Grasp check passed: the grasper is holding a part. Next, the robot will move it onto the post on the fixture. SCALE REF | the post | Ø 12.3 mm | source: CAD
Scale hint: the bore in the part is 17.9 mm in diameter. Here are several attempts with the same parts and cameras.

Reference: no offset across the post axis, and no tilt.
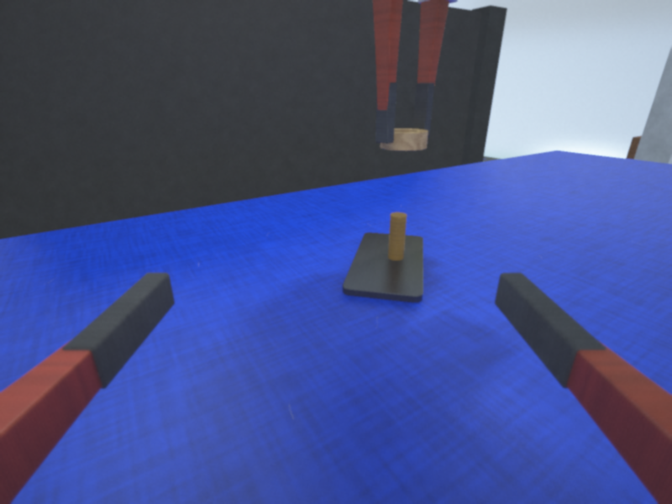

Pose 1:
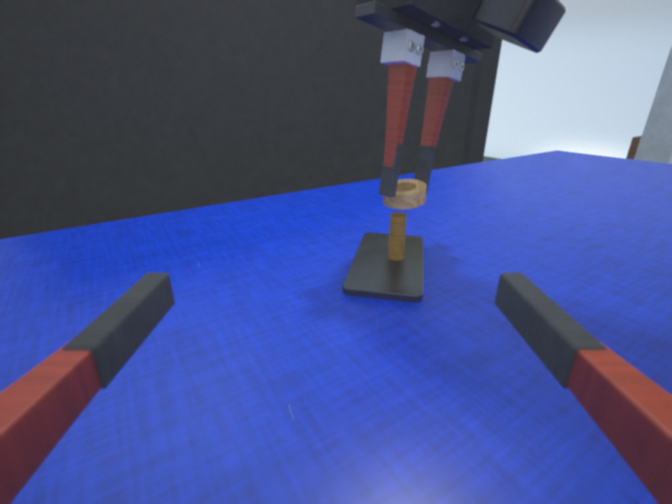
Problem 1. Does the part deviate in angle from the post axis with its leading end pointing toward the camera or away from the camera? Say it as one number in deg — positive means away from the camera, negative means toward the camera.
8

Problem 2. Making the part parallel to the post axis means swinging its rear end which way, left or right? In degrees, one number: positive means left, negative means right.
-5

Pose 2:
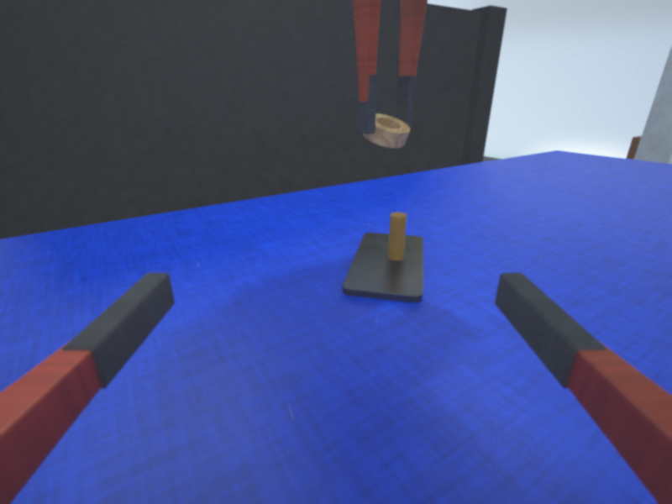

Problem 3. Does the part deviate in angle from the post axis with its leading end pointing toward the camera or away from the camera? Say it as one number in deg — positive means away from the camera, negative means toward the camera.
14

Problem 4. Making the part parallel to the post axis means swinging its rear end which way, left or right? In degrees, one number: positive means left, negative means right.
16

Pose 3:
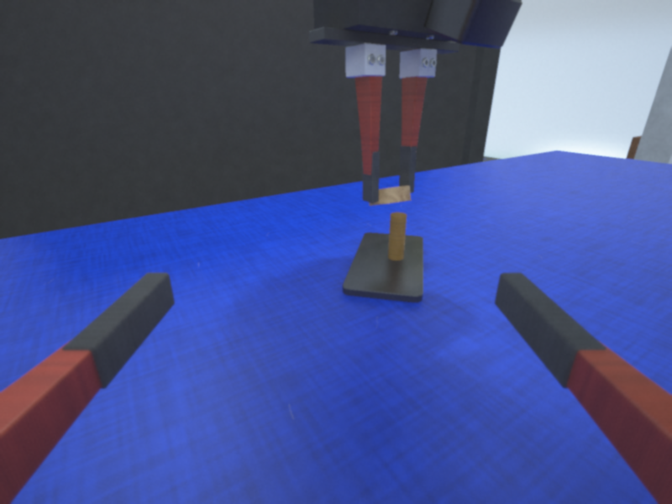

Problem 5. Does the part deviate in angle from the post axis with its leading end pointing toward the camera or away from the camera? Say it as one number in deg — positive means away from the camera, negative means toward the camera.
-16

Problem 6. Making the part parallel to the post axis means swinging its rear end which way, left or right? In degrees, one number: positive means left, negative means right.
-10

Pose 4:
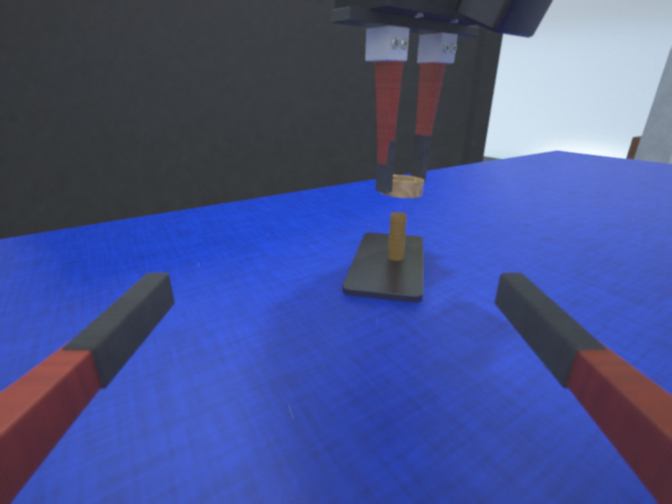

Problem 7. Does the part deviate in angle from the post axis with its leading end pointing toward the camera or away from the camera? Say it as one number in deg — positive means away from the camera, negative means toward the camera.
-3

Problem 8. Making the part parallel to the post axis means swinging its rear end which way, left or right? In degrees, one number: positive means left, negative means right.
3

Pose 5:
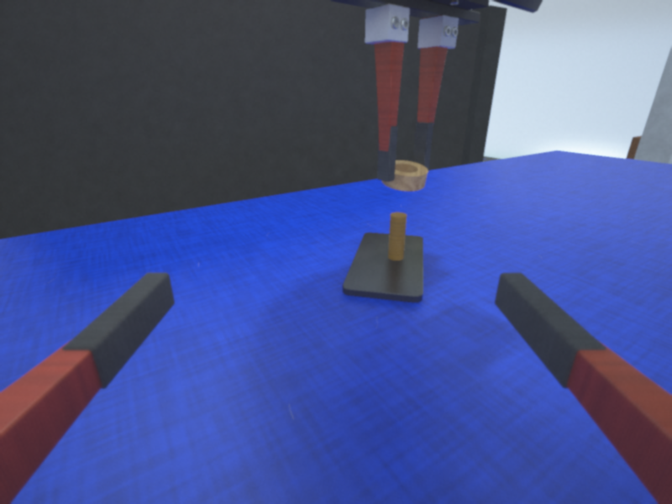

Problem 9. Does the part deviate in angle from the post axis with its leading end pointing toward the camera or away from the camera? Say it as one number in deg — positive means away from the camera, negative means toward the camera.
9

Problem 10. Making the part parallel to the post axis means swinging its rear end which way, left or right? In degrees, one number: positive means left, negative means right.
6

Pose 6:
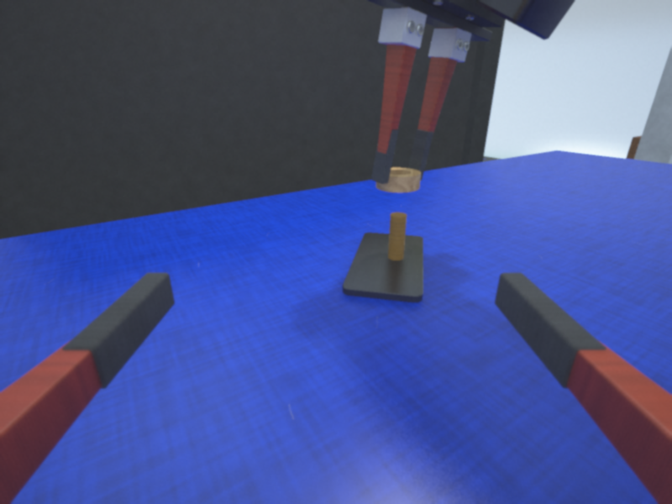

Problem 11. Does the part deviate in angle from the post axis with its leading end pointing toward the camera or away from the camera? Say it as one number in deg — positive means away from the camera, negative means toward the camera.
0

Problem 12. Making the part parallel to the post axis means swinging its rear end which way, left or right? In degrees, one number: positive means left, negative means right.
0

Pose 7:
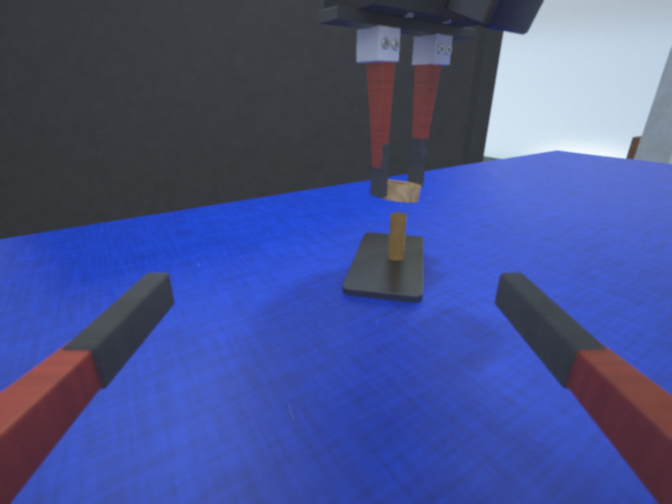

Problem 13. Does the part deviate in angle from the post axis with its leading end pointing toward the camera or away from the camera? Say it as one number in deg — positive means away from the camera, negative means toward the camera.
-7

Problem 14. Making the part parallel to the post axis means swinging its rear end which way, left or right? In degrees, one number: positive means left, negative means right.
6
